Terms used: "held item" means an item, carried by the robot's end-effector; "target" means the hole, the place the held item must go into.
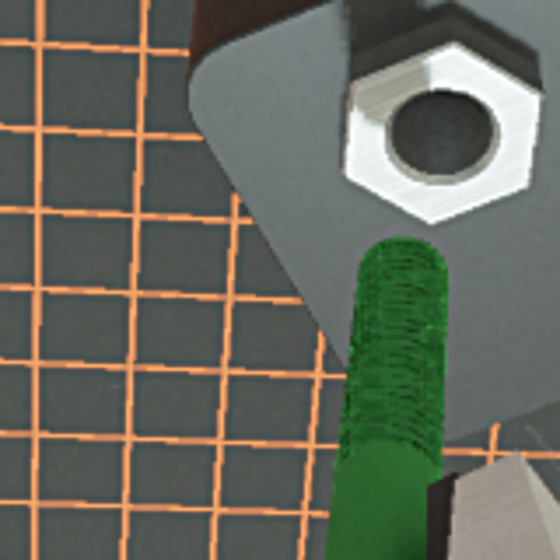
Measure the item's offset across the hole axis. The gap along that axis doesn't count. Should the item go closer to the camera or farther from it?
Closer
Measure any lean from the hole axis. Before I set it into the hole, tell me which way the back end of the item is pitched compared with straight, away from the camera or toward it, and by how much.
Toward the camera by 8°
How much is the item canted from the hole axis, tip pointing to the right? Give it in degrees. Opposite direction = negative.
4
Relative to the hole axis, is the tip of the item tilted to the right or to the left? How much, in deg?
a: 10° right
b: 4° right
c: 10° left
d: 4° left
b
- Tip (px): (403, 274)
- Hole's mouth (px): (442, 137)
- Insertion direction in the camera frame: [-0.05, -0.46, 0.89]
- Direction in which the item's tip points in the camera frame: [0.02, -0.34, 0.94]
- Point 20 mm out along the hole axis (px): (454, 275)
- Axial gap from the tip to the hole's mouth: 16.5 mm
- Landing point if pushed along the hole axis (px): (397, 161)
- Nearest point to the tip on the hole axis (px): (451, 249)
